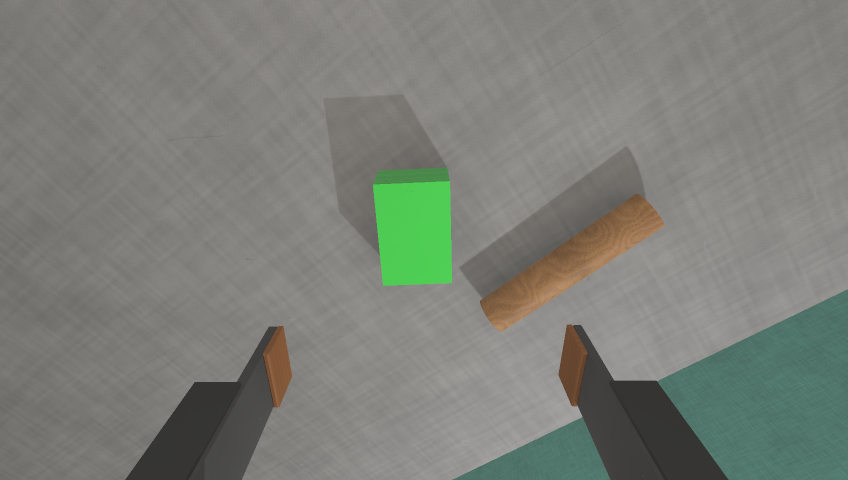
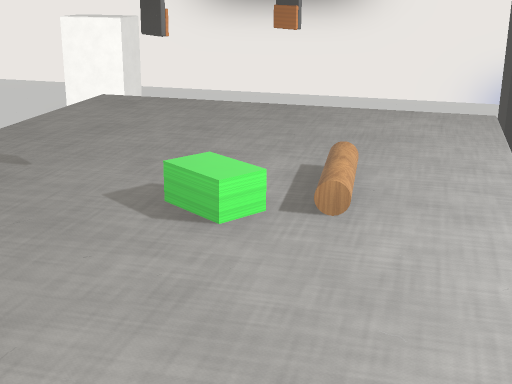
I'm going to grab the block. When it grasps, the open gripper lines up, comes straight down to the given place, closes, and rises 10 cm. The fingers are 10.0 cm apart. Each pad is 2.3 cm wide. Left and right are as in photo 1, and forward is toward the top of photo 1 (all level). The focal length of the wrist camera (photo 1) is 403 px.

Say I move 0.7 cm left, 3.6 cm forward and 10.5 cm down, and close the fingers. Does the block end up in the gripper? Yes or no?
Yes

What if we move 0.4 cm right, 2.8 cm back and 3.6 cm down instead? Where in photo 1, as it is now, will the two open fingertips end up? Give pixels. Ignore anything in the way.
(327, 349) and (538, 348)

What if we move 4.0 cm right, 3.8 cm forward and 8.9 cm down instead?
(406, 183) and (594, 182)
